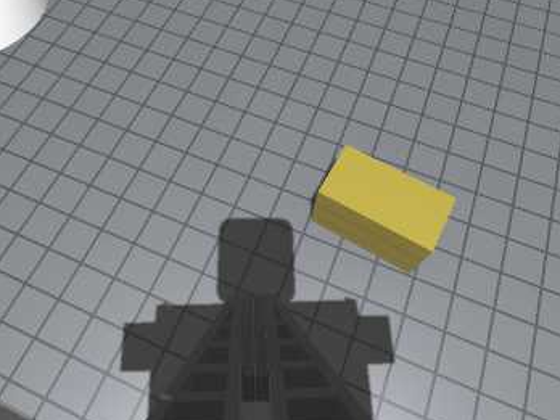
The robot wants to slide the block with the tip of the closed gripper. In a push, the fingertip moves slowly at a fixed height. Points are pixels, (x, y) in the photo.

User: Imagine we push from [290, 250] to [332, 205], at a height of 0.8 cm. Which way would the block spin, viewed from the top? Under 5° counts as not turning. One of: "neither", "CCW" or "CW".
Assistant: CW
